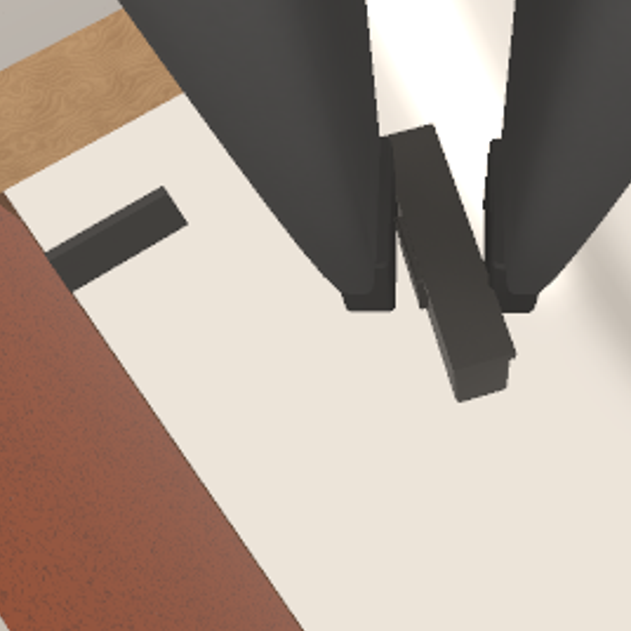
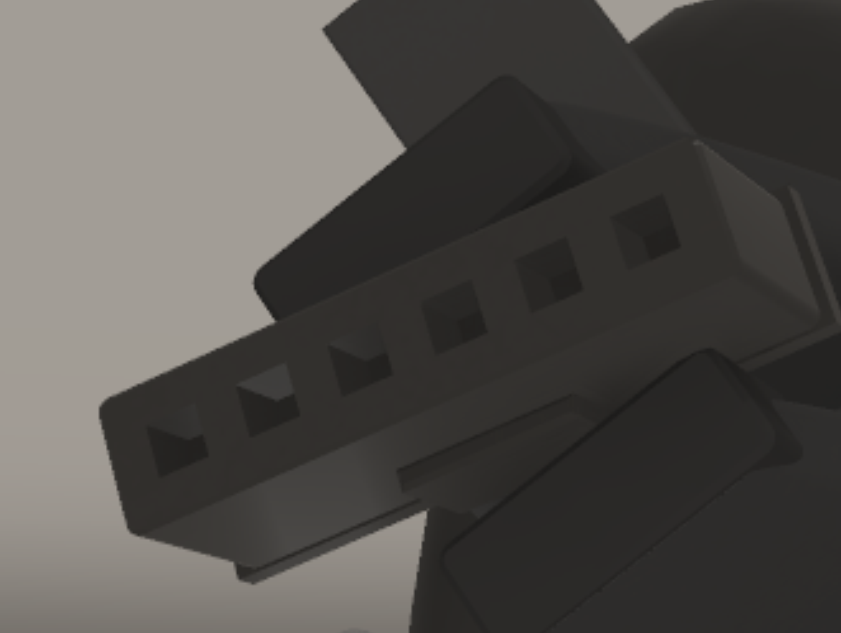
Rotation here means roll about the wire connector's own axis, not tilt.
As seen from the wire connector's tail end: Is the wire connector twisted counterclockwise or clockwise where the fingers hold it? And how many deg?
Counterclockwise, 16°
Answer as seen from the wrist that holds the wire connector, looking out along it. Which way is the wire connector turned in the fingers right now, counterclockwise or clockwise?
Counterclockwise
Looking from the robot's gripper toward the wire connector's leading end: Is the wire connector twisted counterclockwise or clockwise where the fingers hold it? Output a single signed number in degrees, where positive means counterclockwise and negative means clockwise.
16
